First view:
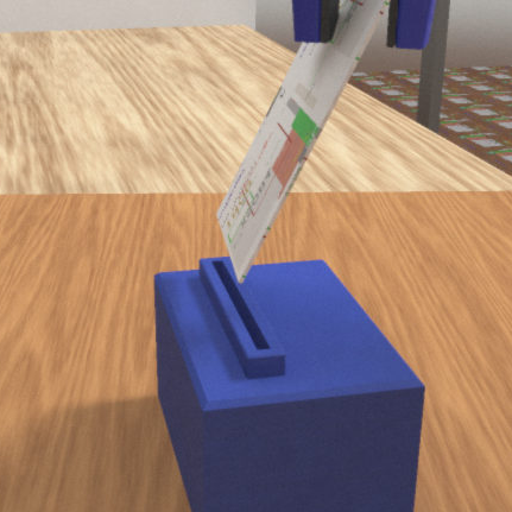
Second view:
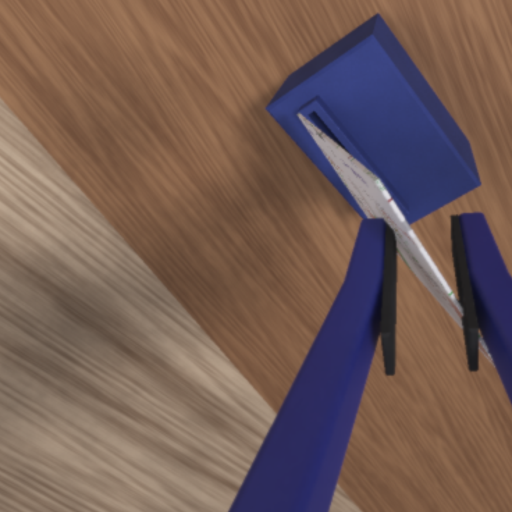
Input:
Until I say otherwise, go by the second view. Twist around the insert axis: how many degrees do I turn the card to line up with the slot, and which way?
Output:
6°, counterclockwise
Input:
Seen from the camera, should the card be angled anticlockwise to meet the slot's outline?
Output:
Yes
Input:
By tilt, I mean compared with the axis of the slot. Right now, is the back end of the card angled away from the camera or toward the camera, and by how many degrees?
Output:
Toward the camera, 20 degrees
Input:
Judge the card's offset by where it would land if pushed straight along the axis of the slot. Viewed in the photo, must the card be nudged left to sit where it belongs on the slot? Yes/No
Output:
No
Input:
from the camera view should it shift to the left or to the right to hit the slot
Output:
to the right
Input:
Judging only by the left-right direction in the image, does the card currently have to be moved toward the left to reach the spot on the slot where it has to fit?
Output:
No
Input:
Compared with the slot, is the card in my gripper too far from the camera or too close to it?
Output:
It's too close to the camera.
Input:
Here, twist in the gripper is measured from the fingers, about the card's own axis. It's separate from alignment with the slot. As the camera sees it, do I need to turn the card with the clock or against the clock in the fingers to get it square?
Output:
with
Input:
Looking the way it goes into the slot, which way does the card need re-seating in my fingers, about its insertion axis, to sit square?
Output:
Clockwise
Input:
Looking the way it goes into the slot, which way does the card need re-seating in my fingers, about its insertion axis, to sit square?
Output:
Clockwise
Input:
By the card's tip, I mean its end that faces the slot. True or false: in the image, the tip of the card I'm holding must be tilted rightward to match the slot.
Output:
True
